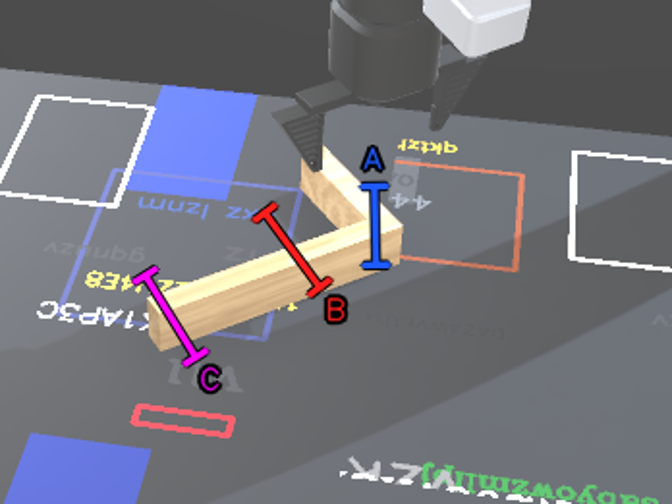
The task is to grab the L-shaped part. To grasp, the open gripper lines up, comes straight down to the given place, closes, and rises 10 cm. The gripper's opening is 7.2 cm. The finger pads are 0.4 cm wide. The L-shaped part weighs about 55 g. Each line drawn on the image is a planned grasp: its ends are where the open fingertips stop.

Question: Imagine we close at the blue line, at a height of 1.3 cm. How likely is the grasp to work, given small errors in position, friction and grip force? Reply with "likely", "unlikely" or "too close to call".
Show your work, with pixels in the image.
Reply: Open fingertips: (376, 264) and (374, 186)
Way in: clear.
The fingers overlap it by 1.5 cm from their tips.
They meet a corner or a slope.
That's too steep for friction to hold.
Answer: unlikely
